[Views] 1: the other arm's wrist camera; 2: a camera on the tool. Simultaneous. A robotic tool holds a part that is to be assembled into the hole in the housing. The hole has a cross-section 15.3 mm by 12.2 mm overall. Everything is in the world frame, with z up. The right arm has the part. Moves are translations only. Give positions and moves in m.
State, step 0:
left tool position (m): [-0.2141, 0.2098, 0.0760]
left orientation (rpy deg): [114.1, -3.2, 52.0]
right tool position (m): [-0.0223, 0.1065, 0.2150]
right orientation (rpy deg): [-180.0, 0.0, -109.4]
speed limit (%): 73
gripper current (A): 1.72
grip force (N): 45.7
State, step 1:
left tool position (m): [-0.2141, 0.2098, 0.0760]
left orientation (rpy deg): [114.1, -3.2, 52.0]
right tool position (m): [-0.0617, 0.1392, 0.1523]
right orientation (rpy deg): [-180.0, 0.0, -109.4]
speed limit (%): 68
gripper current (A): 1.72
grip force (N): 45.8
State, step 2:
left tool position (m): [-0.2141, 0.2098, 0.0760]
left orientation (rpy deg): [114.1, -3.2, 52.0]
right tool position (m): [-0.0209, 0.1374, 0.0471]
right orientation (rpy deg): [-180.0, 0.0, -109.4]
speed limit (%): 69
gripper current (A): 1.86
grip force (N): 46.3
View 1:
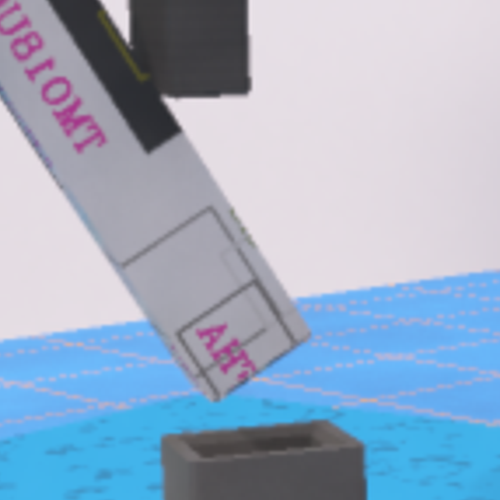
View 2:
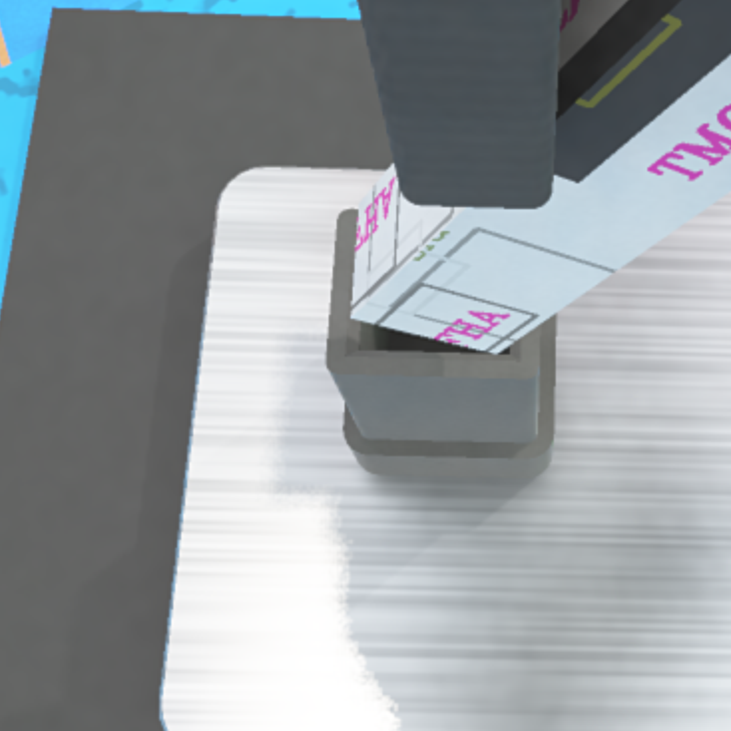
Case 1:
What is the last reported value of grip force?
46.3 N
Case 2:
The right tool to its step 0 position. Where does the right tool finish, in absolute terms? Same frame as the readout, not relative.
[-0.0223, 0.1065, 0.2150]
